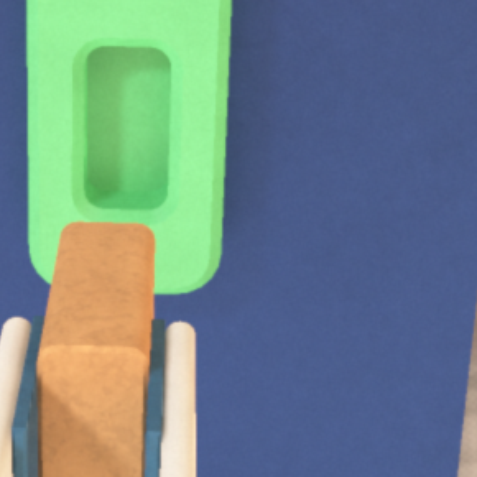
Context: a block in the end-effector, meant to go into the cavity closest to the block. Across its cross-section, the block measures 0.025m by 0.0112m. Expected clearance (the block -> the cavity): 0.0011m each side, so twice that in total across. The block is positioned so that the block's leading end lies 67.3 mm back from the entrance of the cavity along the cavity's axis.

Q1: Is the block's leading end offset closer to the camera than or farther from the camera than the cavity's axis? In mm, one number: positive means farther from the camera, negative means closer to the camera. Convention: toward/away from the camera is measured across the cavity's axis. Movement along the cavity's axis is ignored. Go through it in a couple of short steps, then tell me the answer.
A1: Leading end at (106, 316), cavity at (126, 133)
Gap along the axis ≈ 67.3 mm
Pushed straight in, it lands at (126, 128)
Its miss has a component of 5.3 px closer to the camera
Scale that way ≈ 6.01 px/mm
Offset = 5.3 / 6.01 = 0.9 mm
=> -0.9
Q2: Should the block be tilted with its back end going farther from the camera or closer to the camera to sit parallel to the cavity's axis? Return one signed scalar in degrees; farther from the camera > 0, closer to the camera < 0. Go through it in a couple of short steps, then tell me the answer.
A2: If it were straight, the block would be seen about 26° from end-on
It's seen about 26° from end-on
Its back end leans 26 - 26 = 0°
=> 0
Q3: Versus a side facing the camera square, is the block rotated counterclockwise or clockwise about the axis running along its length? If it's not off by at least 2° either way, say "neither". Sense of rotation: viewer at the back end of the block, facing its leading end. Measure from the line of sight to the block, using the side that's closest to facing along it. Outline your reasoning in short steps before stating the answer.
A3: Across its leading end, its midline runs from (64, 315) to (149, 317)
Square to the camera, that would run from (64, 312) to (149, 320)
So it's rolled about 5° counterclockwise
=> Counterclockwise
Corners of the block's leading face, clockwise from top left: (64, 223), (151, 225), (147, 405), (64, 402)
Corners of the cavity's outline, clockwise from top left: (84, 48), (171, 51), (167, 215), (83, 212)
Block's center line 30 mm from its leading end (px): (93, 442)
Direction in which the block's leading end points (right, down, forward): [0.00, -0.41, 0.91]
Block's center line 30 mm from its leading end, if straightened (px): (93, 442)
